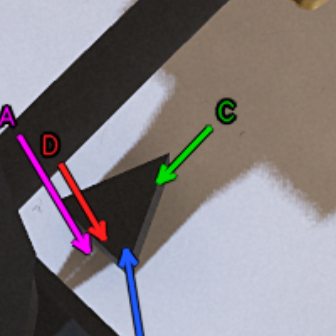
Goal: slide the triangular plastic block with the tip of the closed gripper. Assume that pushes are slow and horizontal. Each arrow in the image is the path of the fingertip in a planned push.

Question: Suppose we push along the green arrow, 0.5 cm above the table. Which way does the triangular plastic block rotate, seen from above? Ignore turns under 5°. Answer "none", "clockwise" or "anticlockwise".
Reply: none
